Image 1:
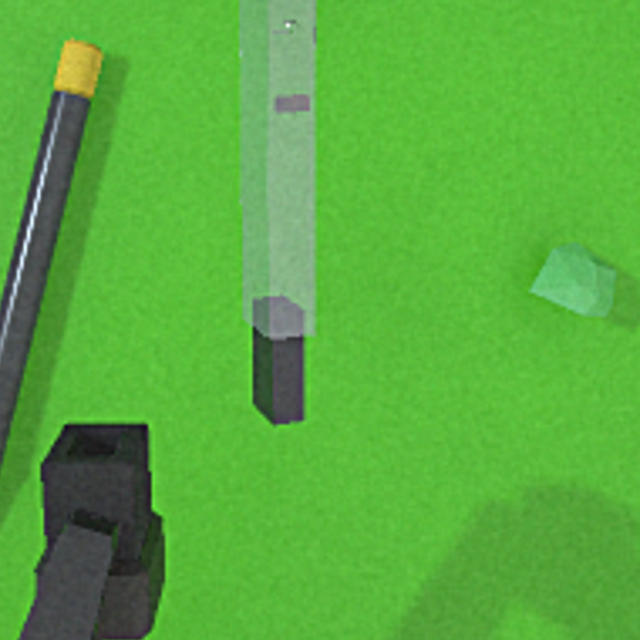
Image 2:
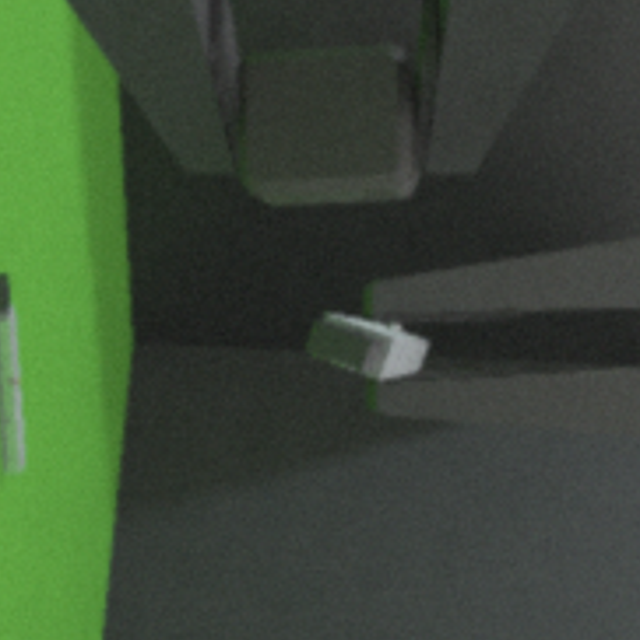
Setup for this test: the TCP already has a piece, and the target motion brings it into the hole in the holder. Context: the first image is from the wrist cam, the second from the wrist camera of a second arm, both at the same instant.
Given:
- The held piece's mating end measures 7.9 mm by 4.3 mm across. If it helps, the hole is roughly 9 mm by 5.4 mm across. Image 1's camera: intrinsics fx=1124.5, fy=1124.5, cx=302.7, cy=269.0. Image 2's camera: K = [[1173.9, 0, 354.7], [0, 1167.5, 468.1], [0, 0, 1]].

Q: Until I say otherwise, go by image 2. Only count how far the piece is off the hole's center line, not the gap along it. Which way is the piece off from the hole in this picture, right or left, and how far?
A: Left, 1.7 mm

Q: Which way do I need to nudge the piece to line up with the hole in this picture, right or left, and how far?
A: Right, 1.7 mm

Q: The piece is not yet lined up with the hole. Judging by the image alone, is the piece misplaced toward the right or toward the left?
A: Toward the left

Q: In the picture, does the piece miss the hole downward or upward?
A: It misses downward in the picture.

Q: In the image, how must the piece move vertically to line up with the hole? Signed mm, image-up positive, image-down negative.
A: +23.6 mm
